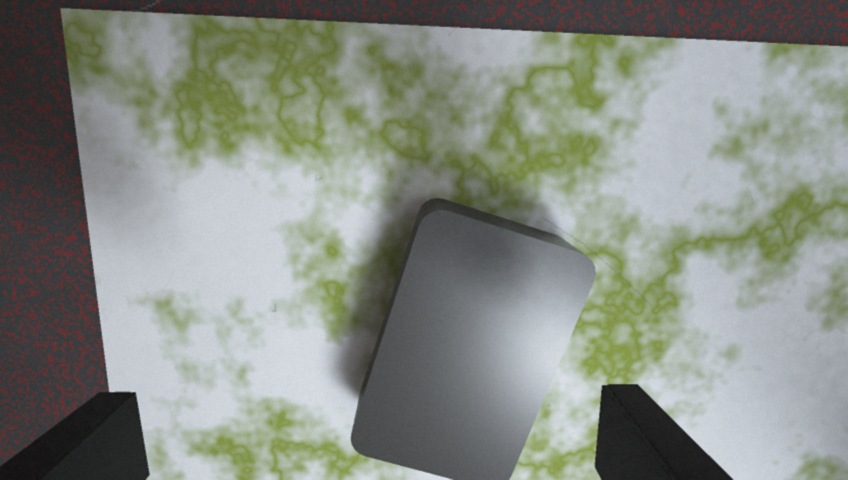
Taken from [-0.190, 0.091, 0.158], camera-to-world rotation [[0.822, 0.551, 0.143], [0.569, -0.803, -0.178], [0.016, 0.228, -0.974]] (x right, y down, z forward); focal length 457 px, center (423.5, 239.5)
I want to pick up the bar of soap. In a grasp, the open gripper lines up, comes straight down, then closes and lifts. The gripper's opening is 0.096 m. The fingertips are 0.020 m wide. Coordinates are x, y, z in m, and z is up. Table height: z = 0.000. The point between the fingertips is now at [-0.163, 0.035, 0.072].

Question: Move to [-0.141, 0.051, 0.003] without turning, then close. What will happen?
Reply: It's held firmly, and lifts cleanly.

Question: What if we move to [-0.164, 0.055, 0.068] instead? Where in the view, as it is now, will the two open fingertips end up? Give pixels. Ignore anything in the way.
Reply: [194, 346] and [647, 340]

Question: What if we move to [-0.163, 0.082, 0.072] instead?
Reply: [257, 254] and [752, 248]

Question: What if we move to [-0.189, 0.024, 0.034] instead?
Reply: [119, 331] and [452, 327]

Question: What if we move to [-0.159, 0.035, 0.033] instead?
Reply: [232, 354] and [555, 349]
